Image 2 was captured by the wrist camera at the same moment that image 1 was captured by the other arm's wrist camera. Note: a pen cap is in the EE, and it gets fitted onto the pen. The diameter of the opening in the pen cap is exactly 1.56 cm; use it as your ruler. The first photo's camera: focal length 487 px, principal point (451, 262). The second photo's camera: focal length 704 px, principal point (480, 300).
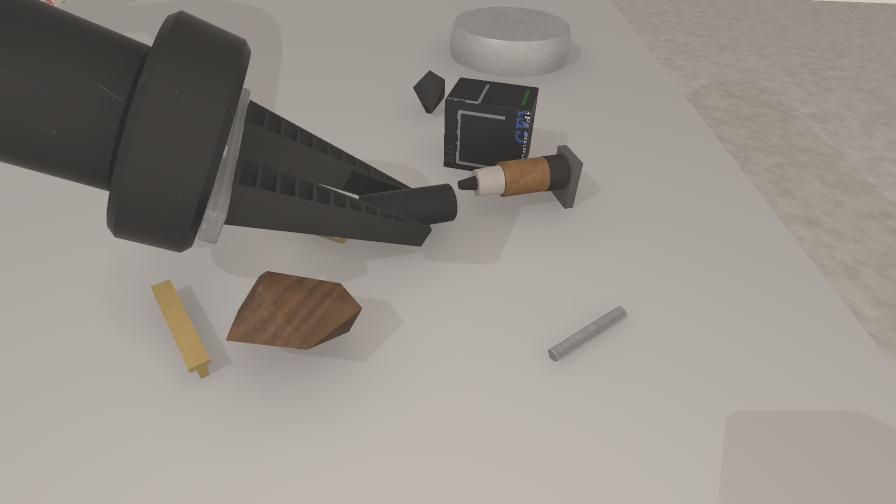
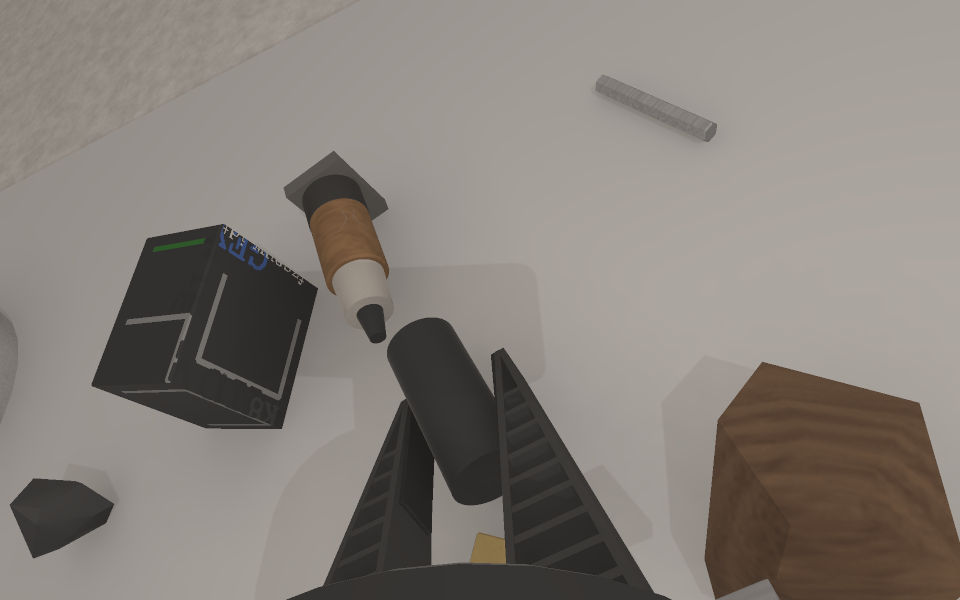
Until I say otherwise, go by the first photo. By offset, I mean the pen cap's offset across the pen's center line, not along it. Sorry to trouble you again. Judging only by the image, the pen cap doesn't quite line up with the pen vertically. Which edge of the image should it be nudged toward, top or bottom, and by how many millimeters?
Top, 7.6 mm
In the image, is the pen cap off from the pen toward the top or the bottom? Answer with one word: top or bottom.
bottom
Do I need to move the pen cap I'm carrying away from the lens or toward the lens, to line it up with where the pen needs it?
I need to move it away from the lens.
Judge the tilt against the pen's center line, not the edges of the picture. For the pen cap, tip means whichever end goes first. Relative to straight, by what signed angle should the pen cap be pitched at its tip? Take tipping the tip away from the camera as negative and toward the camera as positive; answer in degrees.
+9°
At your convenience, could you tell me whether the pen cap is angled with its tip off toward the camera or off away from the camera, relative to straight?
Away
